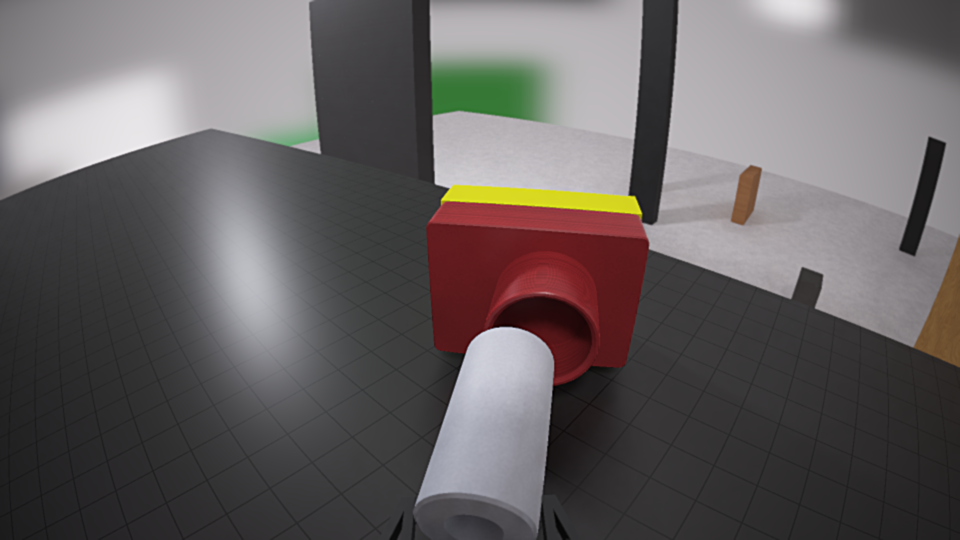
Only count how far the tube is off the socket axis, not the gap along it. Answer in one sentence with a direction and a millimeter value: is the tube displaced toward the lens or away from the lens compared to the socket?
It is displaced 3.7 mm away from the lens.
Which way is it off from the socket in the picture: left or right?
Left
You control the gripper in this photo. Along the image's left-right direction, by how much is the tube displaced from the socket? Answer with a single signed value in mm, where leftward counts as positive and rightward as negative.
+9.6 mm
